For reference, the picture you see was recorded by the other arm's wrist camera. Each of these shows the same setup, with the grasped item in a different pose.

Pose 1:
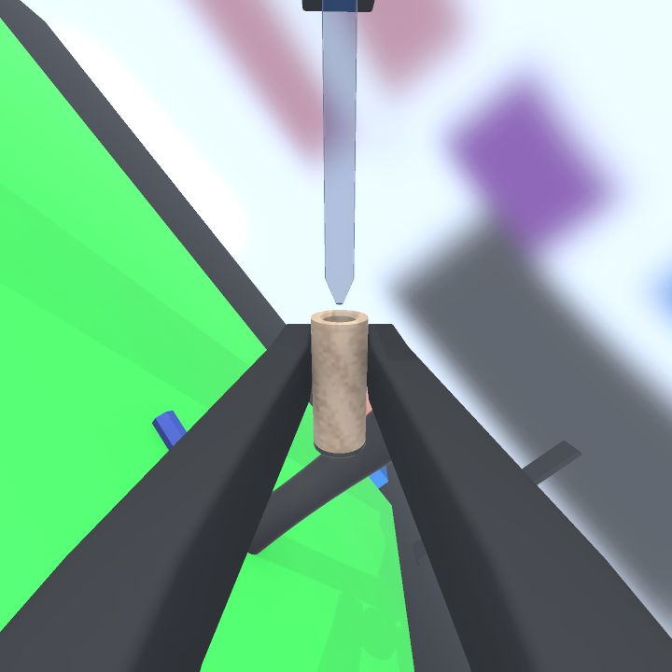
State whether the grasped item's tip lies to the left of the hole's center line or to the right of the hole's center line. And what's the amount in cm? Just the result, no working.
0.00 cm

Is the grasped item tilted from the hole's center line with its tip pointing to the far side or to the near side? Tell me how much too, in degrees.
0.0 deg

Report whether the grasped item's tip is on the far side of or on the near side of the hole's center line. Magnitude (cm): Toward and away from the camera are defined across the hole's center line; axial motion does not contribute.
0.00 cm
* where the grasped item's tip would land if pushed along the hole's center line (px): x=339, y=316

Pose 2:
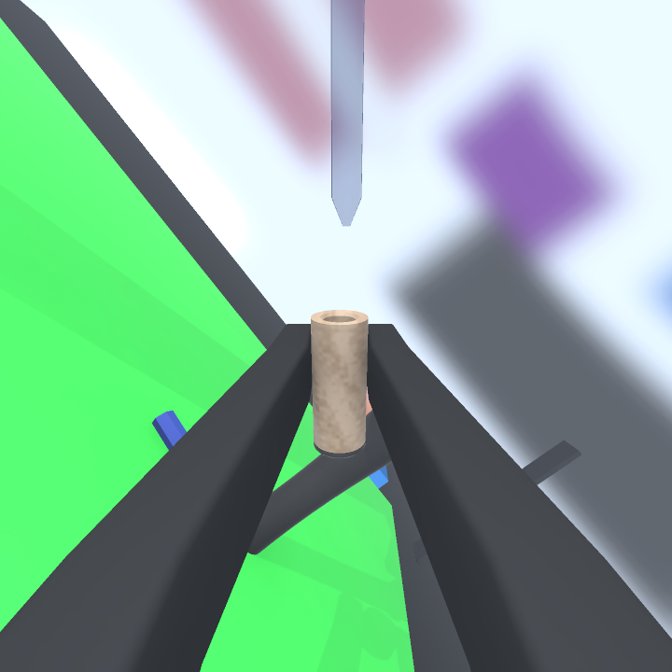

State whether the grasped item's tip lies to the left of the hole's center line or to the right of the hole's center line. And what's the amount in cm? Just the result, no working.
0.18 cm right

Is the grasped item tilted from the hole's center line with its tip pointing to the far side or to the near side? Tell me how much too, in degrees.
3.1 deg to the near side

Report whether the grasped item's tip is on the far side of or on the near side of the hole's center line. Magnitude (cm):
0.22 cm to the far side
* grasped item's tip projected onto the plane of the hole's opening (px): x=345, y=314

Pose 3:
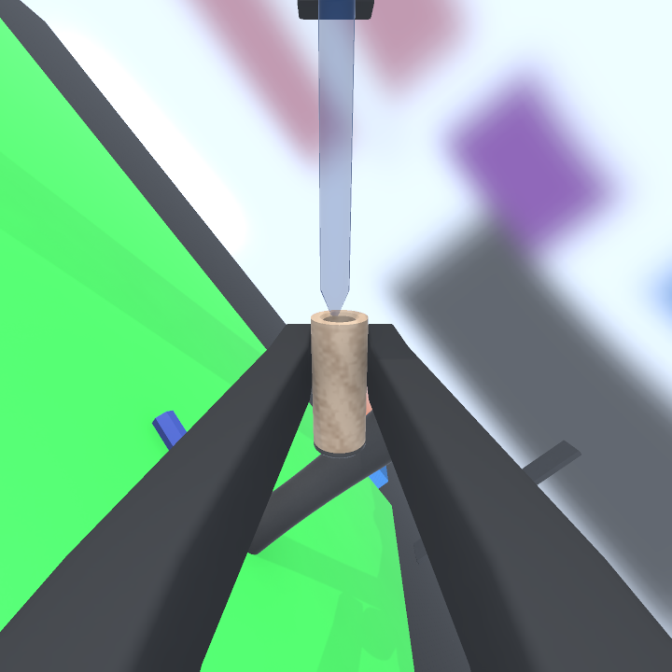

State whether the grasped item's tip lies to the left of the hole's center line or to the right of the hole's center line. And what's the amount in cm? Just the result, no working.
0.14 cm left

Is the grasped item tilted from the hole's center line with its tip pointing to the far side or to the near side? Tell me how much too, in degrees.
2.2 deg to the far side

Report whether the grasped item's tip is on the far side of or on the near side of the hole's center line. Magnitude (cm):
0.18 cm to the near side
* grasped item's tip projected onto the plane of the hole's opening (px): x=334, y=318

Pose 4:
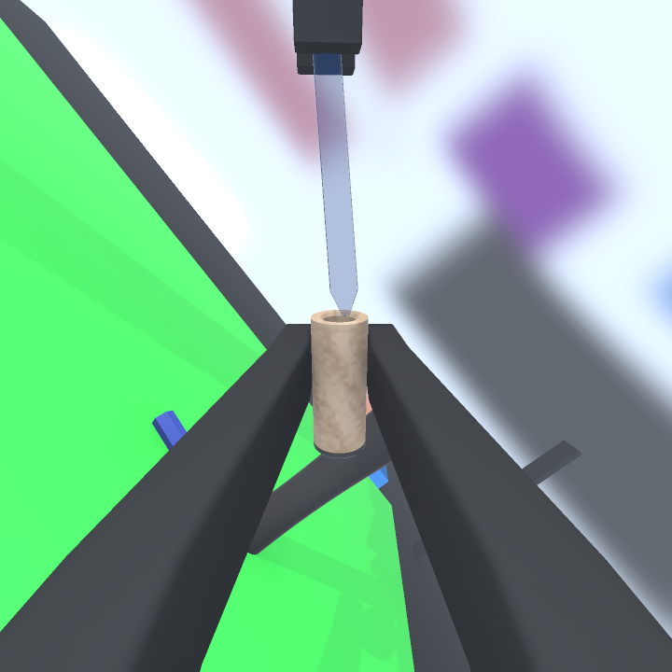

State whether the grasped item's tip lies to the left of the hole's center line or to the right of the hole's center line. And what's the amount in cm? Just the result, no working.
0.18 cm right

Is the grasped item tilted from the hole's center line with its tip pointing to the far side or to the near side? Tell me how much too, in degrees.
18.1 deg to the near side

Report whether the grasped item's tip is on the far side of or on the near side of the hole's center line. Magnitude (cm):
0.03 cm to the near side
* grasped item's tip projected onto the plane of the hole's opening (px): x=345, y=317

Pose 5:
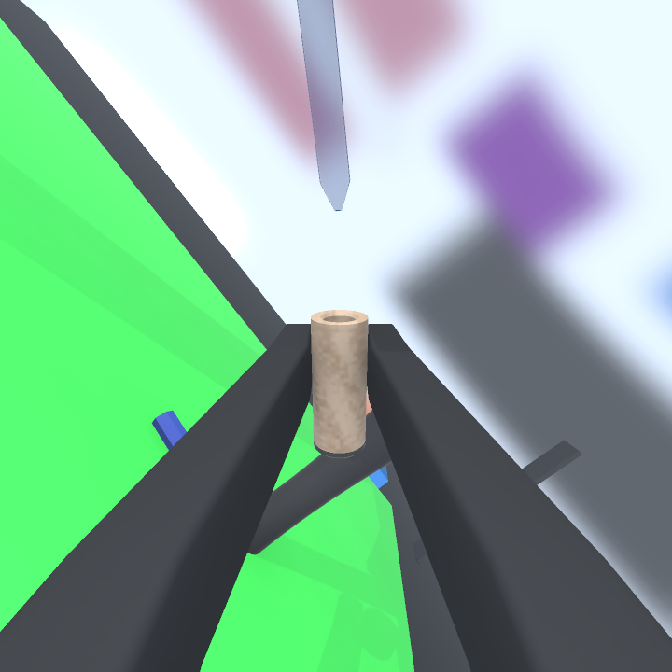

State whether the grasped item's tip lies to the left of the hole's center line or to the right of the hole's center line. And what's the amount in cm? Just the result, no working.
0.03 cm left

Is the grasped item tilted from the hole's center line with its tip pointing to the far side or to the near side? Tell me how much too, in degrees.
7.0 deg to the far side

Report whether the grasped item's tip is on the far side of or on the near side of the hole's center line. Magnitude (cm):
0.41 cm to the far side
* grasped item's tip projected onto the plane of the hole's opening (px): x=338, y=313
